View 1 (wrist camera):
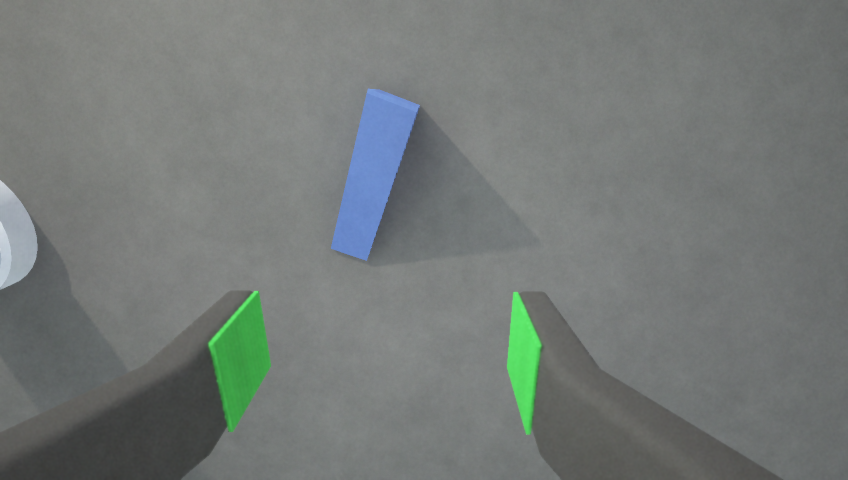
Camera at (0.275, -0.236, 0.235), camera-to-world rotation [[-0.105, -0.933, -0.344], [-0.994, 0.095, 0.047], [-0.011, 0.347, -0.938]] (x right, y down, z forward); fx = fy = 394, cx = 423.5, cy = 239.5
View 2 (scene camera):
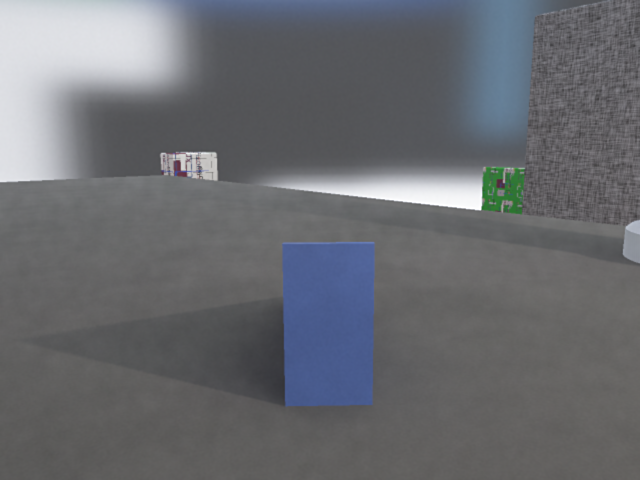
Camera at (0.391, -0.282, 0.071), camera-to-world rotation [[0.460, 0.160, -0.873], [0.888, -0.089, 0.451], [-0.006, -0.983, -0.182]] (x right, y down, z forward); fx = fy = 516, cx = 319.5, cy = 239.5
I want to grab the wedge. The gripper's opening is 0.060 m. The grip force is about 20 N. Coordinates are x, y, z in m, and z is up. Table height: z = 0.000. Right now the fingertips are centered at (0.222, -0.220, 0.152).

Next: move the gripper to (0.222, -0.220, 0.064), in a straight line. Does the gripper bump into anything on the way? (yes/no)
no

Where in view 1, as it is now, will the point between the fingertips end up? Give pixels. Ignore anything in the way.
(406, 221)

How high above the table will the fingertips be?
0.064 m
